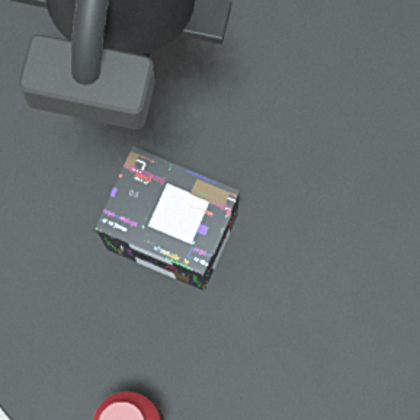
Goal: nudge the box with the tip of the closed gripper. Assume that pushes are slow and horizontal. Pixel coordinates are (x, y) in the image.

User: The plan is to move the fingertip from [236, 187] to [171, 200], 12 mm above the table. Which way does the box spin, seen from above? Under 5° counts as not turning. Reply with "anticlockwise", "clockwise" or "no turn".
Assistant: anticlockwise
